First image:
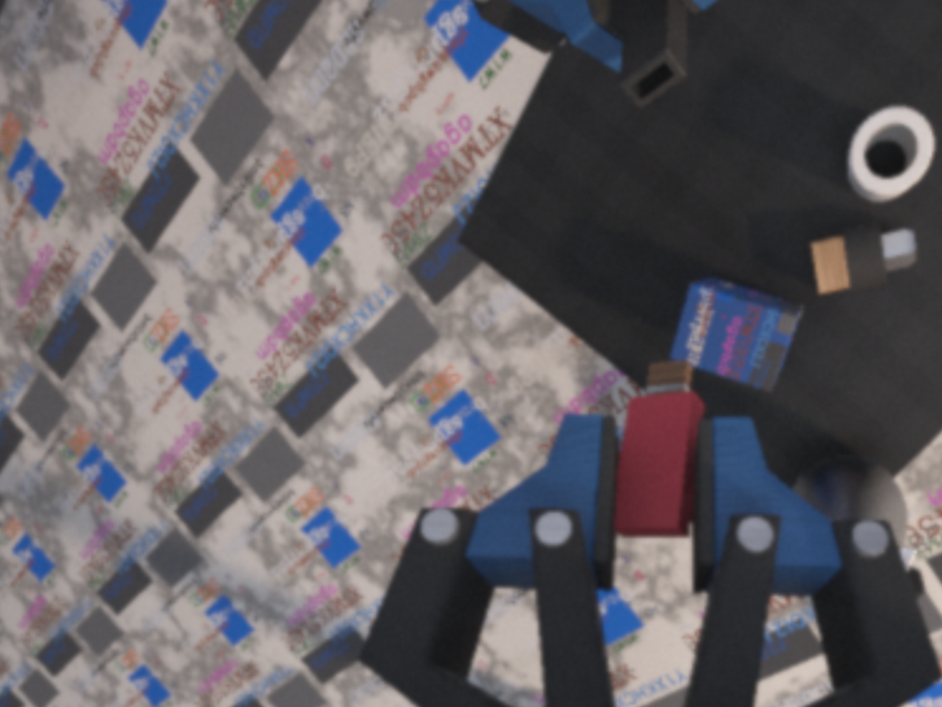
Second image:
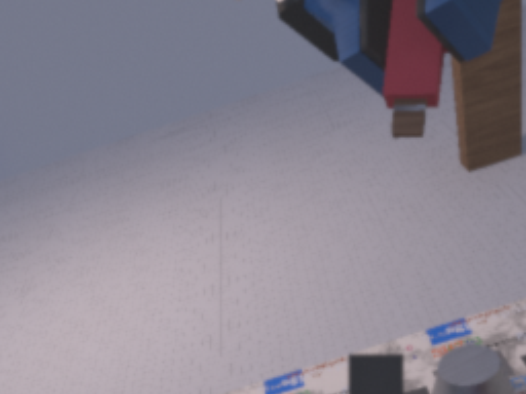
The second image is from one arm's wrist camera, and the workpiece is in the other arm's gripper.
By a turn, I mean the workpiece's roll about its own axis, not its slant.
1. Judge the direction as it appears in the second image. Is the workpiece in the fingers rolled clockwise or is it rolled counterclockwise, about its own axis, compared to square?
Clockwise
